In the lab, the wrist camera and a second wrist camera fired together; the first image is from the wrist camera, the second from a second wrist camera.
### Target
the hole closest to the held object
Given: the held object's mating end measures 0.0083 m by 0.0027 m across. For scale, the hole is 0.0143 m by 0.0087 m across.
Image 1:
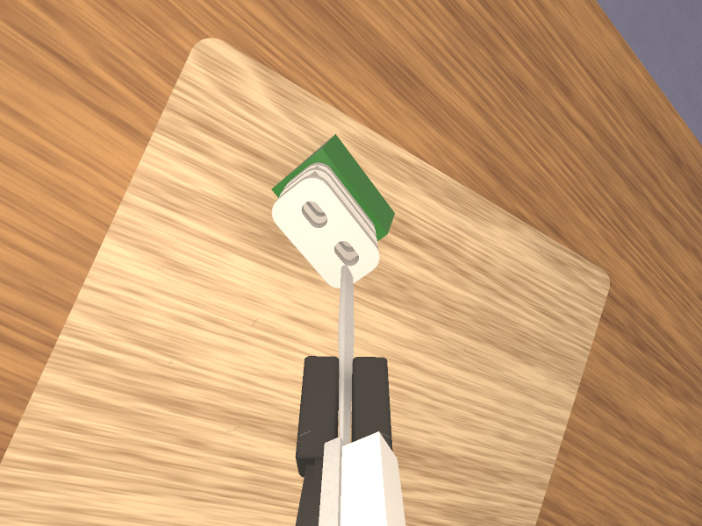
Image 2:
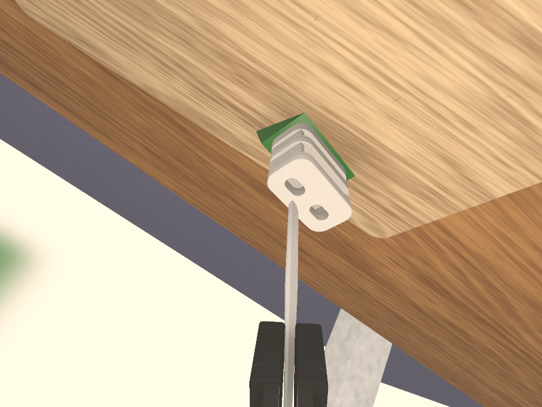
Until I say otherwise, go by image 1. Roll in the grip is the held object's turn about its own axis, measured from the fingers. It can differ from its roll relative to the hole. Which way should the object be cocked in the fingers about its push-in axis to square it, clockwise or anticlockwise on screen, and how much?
clockwise, 29°
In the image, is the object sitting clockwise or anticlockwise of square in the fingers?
anticlockwise
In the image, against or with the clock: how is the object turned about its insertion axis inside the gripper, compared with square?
against the clock
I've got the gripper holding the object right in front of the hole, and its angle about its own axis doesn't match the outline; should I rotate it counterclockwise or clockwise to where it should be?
Rotate it 9° counterclockwise.
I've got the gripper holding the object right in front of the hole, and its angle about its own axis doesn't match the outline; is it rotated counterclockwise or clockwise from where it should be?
It's rotated 9° clockwise from where it should be.
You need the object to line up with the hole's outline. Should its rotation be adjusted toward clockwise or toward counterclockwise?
It should be adjusted toward counterclockwise.
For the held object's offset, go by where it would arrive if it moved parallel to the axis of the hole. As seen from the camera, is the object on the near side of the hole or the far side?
far
